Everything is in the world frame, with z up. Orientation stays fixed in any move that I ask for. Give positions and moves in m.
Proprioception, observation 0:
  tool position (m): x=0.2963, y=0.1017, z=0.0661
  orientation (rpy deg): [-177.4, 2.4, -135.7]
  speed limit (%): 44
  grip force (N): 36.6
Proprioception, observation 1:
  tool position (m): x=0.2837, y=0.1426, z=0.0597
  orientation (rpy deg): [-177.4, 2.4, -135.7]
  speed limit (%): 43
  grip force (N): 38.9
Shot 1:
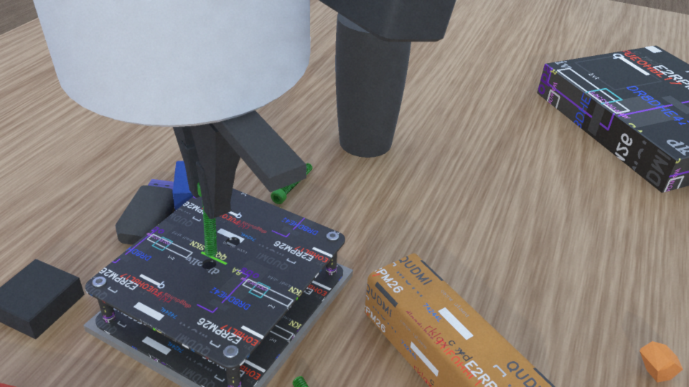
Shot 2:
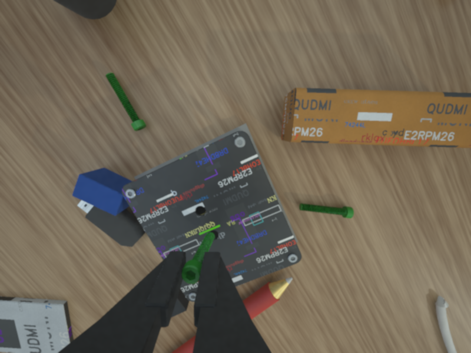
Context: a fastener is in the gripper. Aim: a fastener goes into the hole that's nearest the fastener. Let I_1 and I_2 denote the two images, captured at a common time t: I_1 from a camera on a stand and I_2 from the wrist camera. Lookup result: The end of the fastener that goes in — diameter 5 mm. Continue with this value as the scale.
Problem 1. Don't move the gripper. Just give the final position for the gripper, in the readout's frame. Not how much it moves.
x=0.2837, y=0.1426, z=0.0597
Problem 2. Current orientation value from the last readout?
[-177.4, 2.4, -135.7]
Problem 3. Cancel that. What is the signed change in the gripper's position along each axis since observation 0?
x=-0.0126, y=0.0409, z=-0.0064
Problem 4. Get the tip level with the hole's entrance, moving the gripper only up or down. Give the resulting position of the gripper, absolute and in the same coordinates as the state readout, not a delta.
x=0.2837, y=0.1426, z=0.0554
